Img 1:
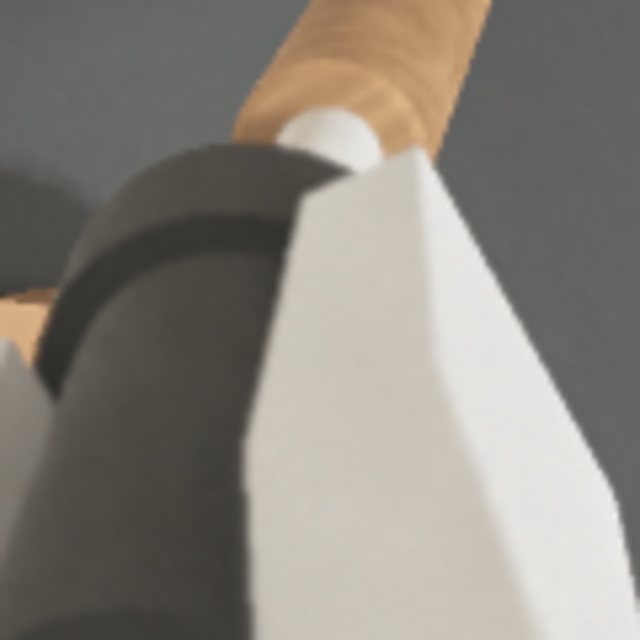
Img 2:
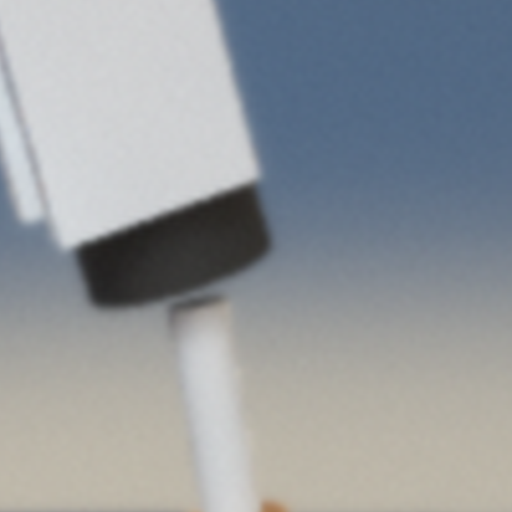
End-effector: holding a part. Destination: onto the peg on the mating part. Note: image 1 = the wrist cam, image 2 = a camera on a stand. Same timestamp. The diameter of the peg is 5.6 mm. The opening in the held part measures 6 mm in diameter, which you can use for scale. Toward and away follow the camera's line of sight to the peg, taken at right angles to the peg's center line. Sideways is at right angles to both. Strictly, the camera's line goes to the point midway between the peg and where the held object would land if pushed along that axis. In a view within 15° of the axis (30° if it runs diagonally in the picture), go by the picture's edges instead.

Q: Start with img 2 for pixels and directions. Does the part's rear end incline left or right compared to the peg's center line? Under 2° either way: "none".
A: Left

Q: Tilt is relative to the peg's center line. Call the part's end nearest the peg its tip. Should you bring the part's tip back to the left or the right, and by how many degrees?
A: The left, 6.6°

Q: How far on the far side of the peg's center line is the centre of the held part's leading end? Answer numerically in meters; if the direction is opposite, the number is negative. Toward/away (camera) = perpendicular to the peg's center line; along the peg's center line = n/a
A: +0.0005
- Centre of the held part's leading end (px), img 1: (256, 319)
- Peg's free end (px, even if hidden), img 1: (269, 278)
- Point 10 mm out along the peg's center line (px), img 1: (234, 349)
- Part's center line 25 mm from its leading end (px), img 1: (185, 602)
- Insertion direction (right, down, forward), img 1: [0.04, -0.26, 0.97]
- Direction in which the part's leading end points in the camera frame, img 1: [-0.01, -0.36, 0.93]
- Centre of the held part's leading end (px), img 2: (181, 276)
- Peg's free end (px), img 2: (197, 302)
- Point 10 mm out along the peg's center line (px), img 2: (180, 196)
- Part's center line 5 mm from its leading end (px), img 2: (166, 225)
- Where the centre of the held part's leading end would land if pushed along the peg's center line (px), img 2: (186, 303)
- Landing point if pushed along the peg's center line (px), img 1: (265, 301)
